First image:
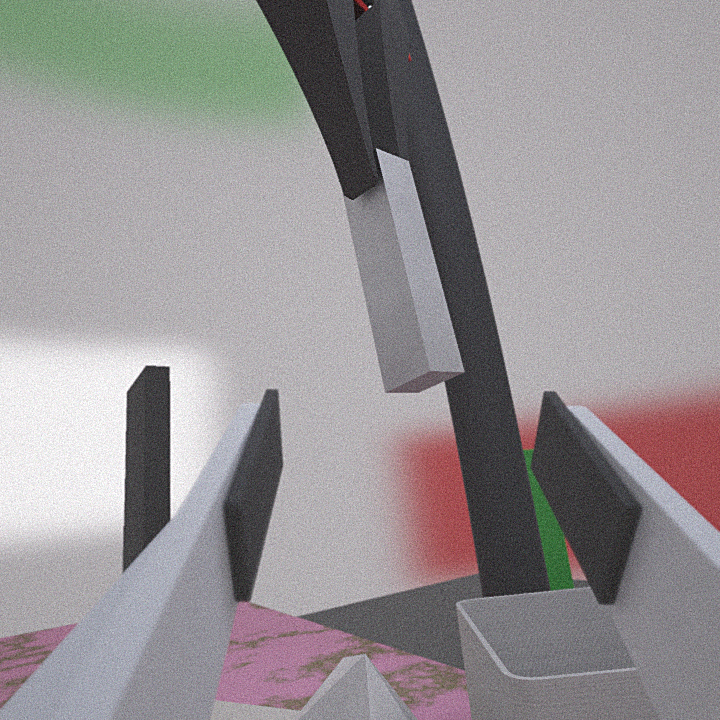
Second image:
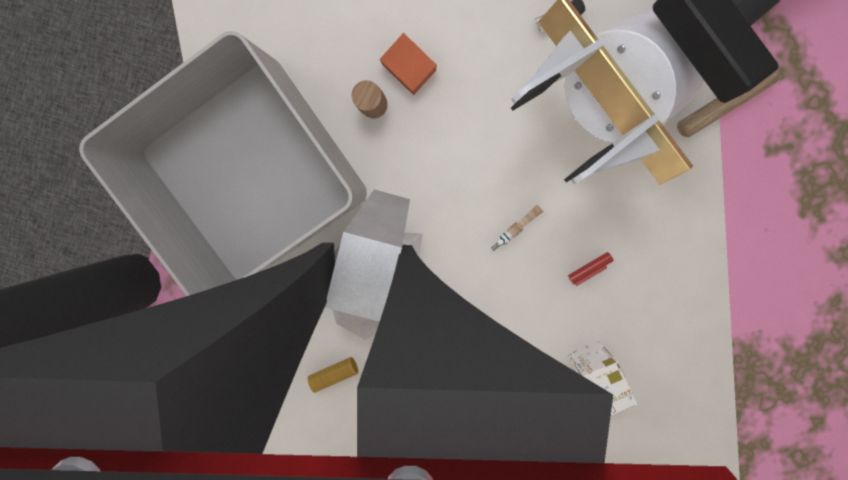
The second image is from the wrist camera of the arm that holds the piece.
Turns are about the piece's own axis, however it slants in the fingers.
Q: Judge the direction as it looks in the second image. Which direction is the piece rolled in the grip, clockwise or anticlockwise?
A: clockwise
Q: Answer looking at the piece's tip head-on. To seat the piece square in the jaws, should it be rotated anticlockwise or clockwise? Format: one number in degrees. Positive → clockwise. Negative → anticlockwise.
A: +14
